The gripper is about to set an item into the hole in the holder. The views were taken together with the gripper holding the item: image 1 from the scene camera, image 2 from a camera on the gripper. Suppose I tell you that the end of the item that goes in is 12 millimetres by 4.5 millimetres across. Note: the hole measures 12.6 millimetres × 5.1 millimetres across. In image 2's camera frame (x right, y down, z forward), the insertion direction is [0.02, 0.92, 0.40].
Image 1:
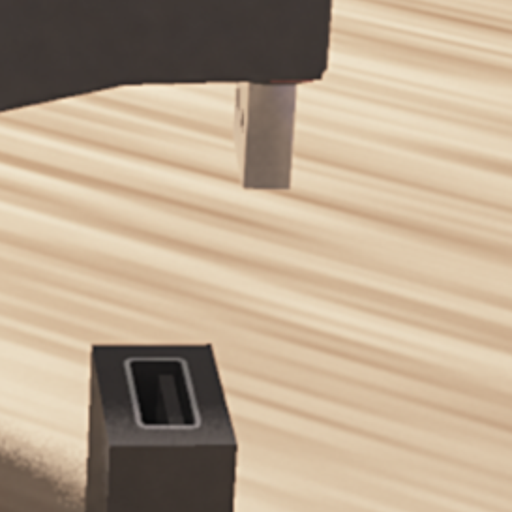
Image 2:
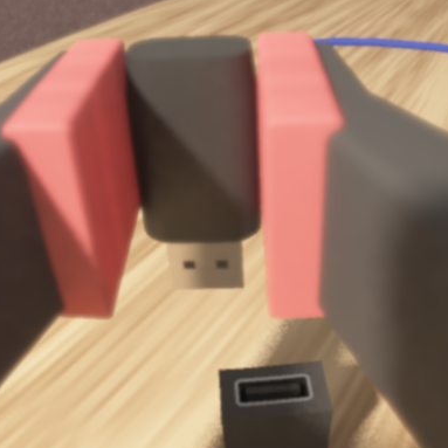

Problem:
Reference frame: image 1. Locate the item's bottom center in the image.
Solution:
[261, 164]

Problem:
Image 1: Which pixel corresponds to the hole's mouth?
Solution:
[162, 392]

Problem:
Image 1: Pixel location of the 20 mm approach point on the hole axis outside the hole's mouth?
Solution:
[170, 205]

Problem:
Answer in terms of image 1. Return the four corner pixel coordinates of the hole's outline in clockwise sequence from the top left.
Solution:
[128, 360], [181, 360], [197, 426], [142, 426]

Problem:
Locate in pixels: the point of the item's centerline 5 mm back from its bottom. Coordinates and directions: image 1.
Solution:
[264, 116]

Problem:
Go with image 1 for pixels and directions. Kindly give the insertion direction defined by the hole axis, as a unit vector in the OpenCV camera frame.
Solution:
[0.04, 0.91, 0.42]

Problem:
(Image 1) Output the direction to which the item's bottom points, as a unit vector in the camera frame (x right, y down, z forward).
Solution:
[0.04, 0.91, 0.42]

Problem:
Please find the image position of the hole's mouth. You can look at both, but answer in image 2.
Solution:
[273, 390]

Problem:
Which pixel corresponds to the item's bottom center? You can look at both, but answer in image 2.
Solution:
[208, 281]

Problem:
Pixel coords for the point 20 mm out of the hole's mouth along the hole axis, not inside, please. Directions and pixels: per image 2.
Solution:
[272, 315]

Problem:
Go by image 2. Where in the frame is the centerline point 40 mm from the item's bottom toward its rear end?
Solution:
[189, 54]

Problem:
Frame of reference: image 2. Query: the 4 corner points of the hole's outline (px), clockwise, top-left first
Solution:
[237, 381], [306, 375], [310, 397], [239, 404]

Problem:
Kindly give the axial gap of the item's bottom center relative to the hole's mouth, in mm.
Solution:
19.5 mm

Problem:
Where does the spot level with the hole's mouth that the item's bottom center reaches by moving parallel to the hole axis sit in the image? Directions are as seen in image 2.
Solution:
[217, 354]

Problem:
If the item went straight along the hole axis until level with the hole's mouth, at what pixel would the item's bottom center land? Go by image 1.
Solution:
[250, 343]

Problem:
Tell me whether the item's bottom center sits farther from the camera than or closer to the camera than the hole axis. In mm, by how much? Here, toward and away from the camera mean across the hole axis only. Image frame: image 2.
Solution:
Farther, 9.5 mm

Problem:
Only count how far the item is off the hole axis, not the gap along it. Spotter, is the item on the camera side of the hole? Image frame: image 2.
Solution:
No

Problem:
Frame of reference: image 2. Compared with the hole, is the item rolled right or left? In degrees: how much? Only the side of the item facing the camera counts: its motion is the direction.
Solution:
Left, 3 deg

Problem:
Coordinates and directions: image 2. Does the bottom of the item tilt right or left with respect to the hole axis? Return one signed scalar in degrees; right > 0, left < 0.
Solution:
0
